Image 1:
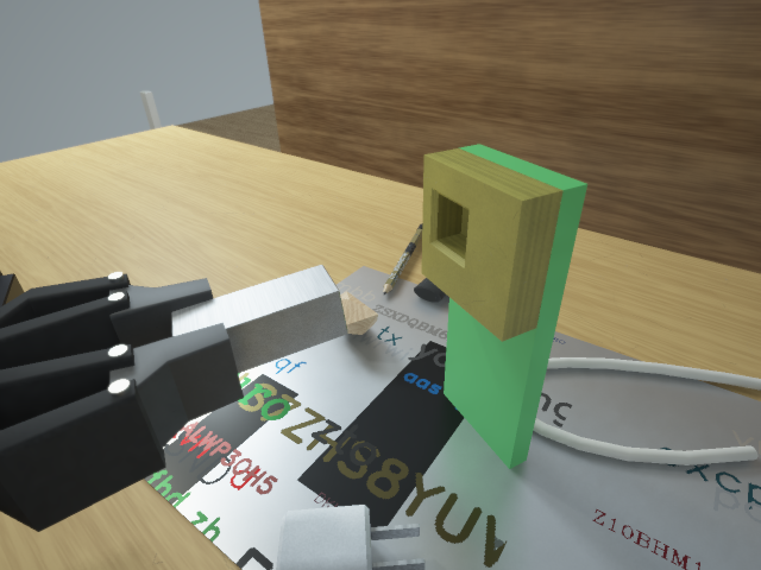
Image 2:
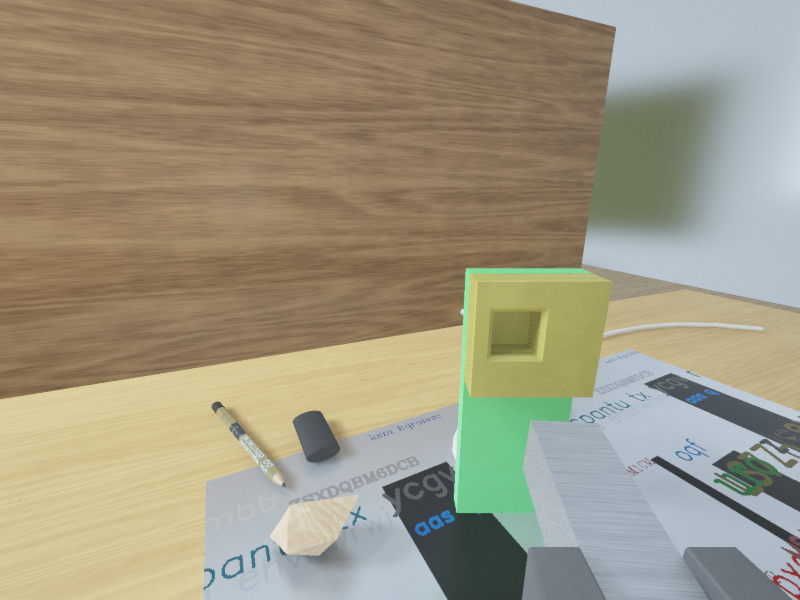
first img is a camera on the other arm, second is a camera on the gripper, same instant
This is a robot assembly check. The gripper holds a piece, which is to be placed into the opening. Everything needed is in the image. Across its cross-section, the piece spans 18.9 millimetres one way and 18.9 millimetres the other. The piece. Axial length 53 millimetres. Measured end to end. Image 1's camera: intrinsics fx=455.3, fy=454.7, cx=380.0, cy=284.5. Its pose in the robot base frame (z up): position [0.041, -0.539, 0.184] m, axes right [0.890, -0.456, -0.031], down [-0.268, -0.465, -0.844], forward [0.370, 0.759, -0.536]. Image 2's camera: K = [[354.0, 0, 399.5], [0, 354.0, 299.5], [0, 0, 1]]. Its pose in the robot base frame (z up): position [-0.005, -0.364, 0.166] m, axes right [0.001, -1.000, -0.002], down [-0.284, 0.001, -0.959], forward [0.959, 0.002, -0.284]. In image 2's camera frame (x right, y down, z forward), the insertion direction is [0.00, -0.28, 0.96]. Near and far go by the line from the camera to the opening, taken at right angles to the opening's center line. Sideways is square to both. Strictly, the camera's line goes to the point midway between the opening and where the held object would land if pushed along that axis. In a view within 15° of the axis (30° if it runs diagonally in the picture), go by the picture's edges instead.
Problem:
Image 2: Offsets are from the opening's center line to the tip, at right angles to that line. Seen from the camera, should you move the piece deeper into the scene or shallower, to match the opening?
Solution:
Shallower

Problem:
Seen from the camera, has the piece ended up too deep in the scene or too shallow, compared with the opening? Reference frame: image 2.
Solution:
Too deep

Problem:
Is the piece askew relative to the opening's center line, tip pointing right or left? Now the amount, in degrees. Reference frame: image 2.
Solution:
7° right

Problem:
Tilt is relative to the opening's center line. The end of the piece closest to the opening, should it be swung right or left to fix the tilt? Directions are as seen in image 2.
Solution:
It should be swung left.

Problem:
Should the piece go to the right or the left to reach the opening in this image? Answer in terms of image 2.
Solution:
The right

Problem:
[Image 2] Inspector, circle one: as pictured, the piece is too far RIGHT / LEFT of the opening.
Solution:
Left

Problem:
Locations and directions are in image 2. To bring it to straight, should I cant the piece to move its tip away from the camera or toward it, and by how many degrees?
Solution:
Tip away from the camera, 2°

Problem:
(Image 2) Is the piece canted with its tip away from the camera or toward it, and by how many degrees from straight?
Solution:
Tip toward the camera, 2°

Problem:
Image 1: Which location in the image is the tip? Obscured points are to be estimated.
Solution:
(335, 298)

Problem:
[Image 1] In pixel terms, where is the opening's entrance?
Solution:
(447, 227)

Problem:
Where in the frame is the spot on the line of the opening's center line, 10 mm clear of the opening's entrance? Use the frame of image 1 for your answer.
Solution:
(424, 233)

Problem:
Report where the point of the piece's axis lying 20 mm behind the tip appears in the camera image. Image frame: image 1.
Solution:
(281, 317)

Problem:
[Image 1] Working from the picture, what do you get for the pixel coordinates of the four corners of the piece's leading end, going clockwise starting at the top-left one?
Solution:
(323, 265), (339, 290), (348, 331), (332, 305)

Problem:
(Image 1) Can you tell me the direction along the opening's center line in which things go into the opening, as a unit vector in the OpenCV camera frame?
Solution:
[0.89, -0.27, 0.37]

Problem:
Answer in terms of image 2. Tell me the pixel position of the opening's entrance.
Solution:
(517, 335)

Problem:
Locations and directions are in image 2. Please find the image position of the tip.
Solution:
(558, 445)

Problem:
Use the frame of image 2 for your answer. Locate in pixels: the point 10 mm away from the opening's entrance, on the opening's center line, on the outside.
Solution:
(525, 345)

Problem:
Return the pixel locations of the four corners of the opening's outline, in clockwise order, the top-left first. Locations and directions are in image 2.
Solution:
(495, 313), (543, 312), (538, 357), (491, 357)

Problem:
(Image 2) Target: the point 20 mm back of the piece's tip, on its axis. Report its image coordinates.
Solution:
(585, 506)

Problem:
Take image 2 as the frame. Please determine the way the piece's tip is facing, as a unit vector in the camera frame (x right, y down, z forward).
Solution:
[0.08, -0.38, 0.92]

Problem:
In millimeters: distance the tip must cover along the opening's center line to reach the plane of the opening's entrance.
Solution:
46 mm

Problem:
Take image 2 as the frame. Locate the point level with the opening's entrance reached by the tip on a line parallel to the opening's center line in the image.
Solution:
(511, 371)

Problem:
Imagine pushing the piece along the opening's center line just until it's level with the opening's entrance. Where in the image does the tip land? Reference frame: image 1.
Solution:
(444, 265)
